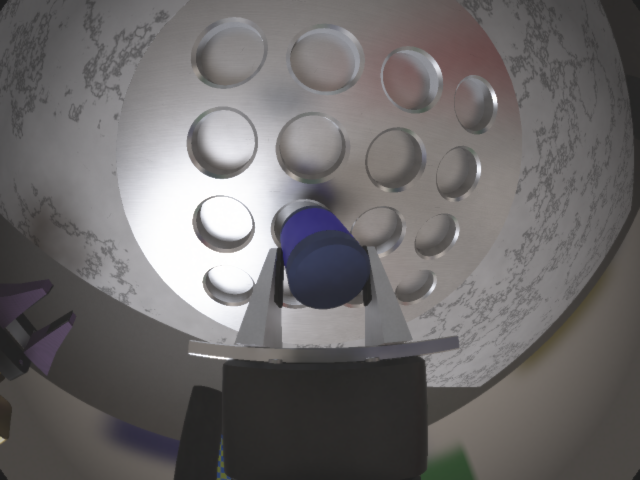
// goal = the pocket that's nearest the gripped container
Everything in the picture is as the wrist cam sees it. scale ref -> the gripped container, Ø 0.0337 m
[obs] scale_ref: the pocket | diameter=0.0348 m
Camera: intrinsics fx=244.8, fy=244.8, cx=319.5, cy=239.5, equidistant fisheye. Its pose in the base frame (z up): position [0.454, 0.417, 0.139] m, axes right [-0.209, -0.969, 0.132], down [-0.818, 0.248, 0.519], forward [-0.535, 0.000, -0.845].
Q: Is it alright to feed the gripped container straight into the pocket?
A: Not yet. Tilt the gripped container's back end 6° left and 6° away from the camera, pivoting on its leading end. Shift the gripped container 3.5 mm left and 2.4 mm away from the camera. Then slide it straight in.
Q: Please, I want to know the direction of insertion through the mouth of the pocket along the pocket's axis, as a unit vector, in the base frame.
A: [0.00, 0.00, -1.00]
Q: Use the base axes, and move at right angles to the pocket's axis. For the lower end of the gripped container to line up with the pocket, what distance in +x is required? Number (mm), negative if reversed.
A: -2.0
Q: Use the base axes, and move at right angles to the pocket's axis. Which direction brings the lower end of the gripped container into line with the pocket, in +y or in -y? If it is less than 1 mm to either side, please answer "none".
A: +y
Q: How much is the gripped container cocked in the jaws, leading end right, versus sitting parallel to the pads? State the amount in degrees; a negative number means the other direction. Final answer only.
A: -13
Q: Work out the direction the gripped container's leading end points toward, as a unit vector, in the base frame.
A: [-0.10, 0.11, -0.99]
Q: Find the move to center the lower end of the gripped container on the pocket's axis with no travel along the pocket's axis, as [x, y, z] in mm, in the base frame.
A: [-2.0, 3.7, 0.0]
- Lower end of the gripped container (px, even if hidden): (310, 234)
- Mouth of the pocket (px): (303, 229)
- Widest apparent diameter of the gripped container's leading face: 54 px
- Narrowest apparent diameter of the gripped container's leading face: 49 px
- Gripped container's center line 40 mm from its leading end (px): (328, 272)
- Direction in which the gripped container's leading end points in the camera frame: [-0.22, -0.41, 0.89]
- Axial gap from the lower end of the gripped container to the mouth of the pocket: 10.2 mm
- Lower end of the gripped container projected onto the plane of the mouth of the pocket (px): (308, 225)
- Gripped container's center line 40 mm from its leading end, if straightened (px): (320, 282)
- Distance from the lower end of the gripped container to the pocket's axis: 4.2 mm
